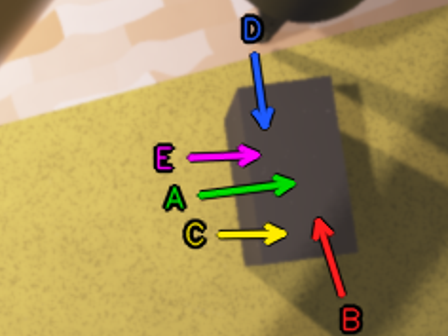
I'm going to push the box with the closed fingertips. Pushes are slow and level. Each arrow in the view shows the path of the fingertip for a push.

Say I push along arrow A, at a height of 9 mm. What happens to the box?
It slides along with almost no turn.
